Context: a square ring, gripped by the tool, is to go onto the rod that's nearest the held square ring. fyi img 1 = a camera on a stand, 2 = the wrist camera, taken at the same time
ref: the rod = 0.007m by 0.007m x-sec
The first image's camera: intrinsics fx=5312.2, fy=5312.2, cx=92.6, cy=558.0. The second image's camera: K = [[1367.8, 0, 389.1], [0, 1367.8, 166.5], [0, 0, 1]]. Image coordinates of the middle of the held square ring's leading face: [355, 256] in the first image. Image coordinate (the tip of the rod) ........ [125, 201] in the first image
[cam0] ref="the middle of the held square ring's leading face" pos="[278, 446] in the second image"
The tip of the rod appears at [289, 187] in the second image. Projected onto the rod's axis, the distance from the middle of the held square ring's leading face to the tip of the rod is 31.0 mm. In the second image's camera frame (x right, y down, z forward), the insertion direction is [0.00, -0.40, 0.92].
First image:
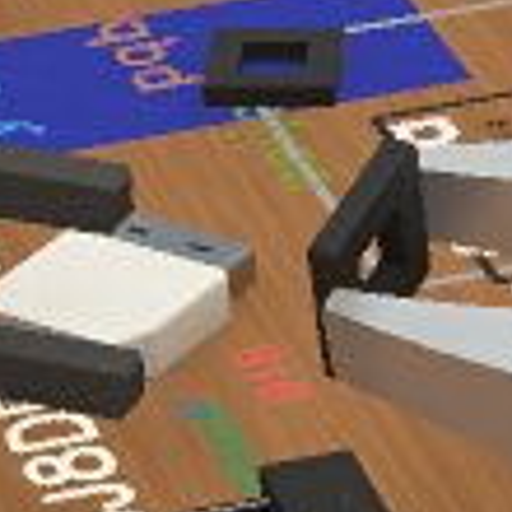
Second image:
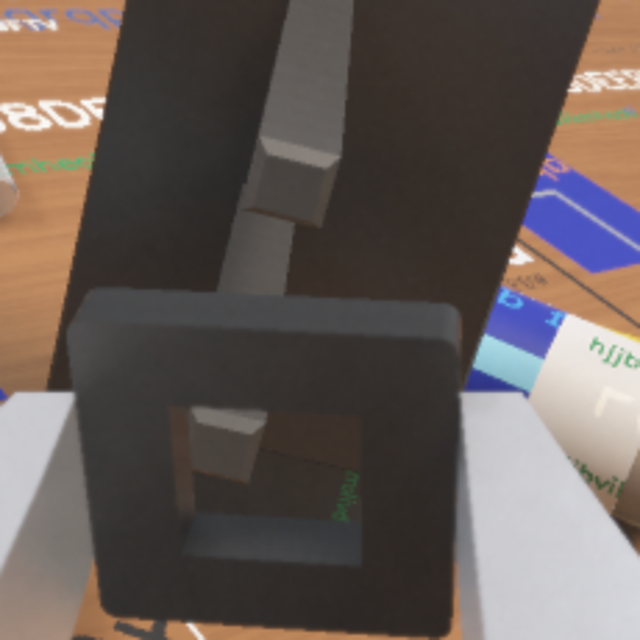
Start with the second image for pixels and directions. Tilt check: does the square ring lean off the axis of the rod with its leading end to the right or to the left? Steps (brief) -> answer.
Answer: Leading end at [278, 446]
10 mm back along its center line: [249, 555]
If it were straight, that would be at [265, 549]
The difference has a component of 14.6 px to the left
At about 17.47 px/mm, that's 14.6 / 17.47 = 0.8 mm
Its tail end leans asin(0.8 / 10) = 5° that way, so its leading end points to the right
=> Right
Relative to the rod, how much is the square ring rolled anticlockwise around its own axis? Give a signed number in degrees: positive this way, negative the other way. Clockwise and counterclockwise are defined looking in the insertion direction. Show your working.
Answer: Across its leading end, its midline runs from [102, 437] to [458, 456]
Matched to the rod, that would run from [104, 398] to [451, 494]
So it's rolled about 15° anticlockwise
=> 15
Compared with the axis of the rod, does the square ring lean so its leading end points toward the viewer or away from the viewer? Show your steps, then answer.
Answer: If it were straight, the square ring would be seen about 35° from end-on
It's seen about 39° from end-on
Its tail end leans 39 - 35 = 4° away from the viewer, so its leading end points toward the viewer
=> Toward
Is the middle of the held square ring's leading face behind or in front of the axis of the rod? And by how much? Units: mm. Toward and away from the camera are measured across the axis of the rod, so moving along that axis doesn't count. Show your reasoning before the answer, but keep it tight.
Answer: The second image: leading end at [278, 446], rod at [289, 187]
The first image: leading end at [355, 256], rod at [125, 201]
Let g be the gap along the axis, d the offset away from the second image's camera, and s the offset to the right in the second image
s ≈ 1.9 mm
In the second image it looks 16.5 mm out along the axis: 0.42 g + 0.91 d - 0.02 s = 16.5
In the first image it looks 30.0 mm out along the axis: 0.92 g + 0.24 d + 0.32 s = 30.0
Solving: g = 30.9 mm, d = 3.9 mm
=> Behind, 3.9 mm
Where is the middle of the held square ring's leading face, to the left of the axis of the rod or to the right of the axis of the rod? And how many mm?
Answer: Right, 1.9 mm
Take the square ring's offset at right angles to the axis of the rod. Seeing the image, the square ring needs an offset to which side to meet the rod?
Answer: The left
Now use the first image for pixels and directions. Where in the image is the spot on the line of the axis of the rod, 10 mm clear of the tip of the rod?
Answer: [195, 213]
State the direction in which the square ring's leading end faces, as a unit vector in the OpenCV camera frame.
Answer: [-0.87, -0.27, 0.41]
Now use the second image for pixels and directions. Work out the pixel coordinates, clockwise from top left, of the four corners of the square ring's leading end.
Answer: [84, 283], [462, 301], [454, 595], [118, 573]
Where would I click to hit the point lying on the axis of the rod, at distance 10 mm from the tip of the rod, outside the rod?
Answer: [280, 241]
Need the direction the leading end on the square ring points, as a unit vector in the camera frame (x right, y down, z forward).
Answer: [0.09, -0.44, 0.89]
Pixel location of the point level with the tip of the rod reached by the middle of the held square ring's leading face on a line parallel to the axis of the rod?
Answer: [305, 231]
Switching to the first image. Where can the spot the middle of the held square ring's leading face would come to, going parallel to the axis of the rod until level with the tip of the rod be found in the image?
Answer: [133, 218]
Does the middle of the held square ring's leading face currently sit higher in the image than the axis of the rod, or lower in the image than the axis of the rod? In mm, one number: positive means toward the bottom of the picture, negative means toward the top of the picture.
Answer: 1.9
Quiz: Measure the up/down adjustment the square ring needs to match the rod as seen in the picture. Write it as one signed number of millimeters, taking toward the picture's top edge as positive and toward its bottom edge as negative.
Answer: +1.9 mm
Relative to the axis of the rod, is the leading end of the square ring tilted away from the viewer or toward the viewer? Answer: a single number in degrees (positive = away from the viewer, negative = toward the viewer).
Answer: 2
